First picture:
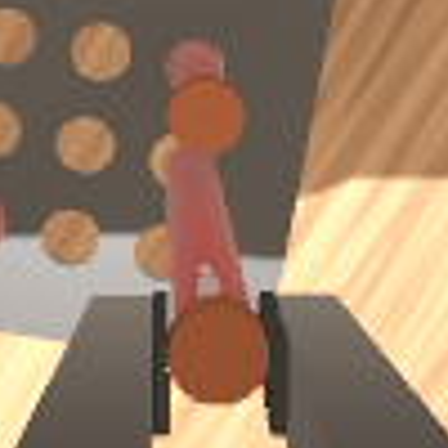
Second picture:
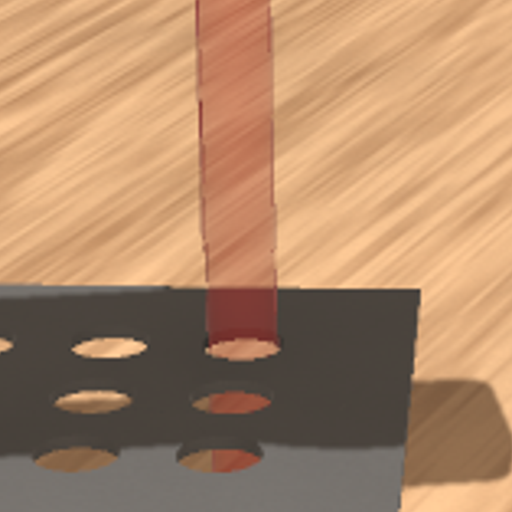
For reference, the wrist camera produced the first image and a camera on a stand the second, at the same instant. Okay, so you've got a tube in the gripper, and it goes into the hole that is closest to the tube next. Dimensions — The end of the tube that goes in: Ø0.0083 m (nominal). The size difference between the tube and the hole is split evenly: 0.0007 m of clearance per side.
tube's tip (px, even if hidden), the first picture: (190, 169)
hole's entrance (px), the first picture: (179, 161)
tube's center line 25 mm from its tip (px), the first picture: (195, 203)
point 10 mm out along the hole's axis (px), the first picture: (180, 173)
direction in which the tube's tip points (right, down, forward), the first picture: [0.00, -0.28, 0.96]
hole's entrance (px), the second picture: (231, 396)
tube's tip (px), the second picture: (238, 252)
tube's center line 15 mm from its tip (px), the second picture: (236, 130)
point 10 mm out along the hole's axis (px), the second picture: (229, 317)
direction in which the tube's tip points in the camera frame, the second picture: [-0.07, 0.91, 0.40]
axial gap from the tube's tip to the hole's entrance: 17.2 mm
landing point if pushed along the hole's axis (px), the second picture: (242, 389)
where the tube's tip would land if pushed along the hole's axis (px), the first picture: (187, 150)
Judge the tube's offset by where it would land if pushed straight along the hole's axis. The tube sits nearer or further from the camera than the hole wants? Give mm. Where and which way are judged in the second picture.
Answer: Further, 2.0 mm.
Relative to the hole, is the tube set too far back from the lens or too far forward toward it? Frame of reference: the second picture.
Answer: Too far back from the lens, 2.0 mm.
